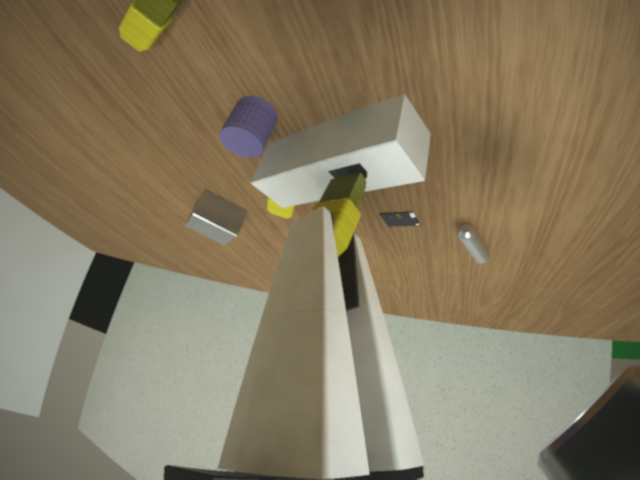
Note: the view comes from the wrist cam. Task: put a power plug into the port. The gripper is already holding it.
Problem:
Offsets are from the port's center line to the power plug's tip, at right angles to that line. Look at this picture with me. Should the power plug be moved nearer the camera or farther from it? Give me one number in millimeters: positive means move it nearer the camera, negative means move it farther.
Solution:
+2 mm
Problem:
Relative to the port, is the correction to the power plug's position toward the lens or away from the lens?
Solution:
Toward the lens
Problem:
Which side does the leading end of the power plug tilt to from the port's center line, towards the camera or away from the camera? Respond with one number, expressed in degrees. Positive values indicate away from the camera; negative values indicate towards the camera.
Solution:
7
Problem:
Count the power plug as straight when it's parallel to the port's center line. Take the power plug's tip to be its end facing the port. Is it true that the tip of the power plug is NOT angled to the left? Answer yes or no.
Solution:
yes
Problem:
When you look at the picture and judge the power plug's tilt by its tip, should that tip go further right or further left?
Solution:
The tip should go further left.
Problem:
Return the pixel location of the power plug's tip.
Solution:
(350, 182)
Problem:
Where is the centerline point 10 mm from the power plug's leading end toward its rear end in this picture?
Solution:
(342, 198)
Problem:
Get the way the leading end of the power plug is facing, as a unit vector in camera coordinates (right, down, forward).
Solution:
[0.38, -0.78, 0.50]
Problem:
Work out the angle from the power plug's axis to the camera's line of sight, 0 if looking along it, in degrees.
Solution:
49
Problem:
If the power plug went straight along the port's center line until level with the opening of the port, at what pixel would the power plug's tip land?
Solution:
(352, 176)
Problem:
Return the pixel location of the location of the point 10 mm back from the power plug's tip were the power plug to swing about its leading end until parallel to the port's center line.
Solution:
(345, 201)
